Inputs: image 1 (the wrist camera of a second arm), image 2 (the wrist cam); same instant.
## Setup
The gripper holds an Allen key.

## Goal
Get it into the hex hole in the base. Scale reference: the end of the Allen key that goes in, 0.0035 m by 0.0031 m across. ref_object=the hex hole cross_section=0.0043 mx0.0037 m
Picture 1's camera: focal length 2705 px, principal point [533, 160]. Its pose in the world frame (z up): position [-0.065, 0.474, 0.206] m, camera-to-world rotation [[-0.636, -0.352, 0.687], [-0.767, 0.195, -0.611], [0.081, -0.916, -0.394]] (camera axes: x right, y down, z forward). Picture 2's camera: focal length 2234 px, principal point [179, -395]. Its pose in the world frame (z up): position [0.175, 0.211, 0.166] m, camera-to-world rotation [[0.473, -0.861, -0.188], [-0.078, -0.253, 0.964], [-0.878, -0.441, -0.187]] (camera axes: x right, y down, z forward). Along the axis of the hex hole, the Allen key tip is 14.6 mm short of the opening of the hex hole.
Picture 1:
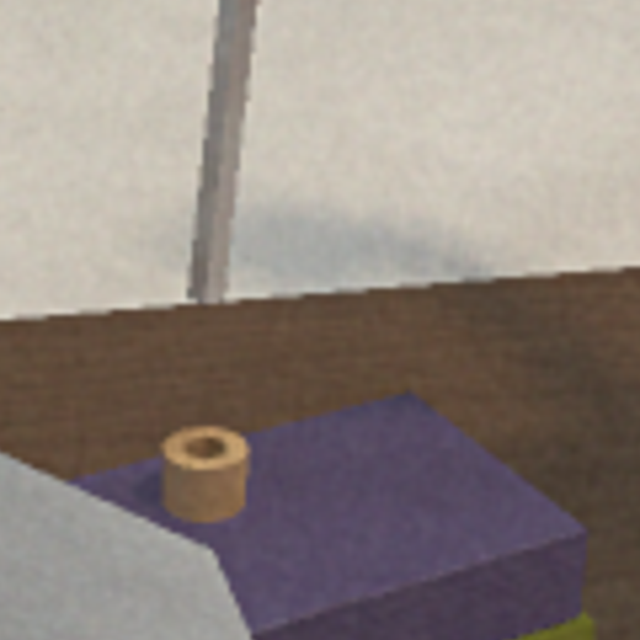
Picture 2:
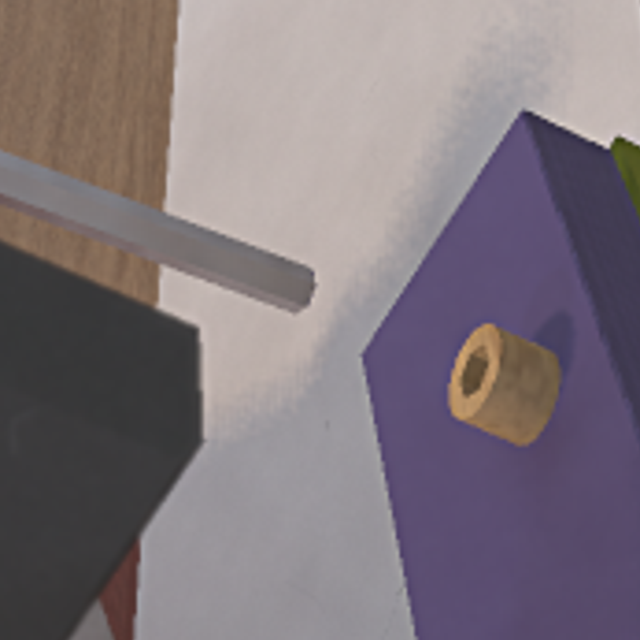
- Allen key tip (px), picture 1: [205, 297]
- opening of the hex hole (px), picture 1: [205, 447]
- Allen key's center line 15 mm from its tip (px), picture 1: [223, 134]
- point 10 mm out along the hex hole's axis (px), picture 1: [209, 345]
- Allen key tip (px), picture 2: [306, 292]
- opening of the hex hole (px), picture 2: [474, 371]
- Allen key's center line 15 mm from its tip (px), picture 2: [126, 224]
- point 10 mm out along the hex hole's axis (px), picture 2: [360, 320]
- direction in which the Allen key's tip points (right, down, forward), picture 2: [0.89, 0.40, 0.23]
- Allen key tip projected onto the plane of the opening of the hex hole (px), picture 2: [473, 366]
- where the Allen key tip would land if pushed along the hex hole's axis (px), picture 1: [200, 449]

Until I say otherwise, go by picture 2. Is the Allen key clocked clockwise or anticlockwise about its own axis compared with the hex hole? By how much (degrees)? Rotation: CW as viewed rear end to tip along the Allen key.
Hard to tell from this view: probably between 9.0° clockwise and 26.0° anticlockwise. I'd look again from closer, or from another side.

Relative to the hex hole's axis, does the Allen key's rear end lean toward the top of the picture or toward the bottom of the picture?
down

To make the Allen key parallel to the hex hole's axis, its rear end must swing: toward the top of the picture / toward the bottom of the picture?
up

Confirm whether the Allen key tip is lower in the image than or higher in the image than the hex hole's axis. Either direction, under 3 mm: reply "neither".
neither
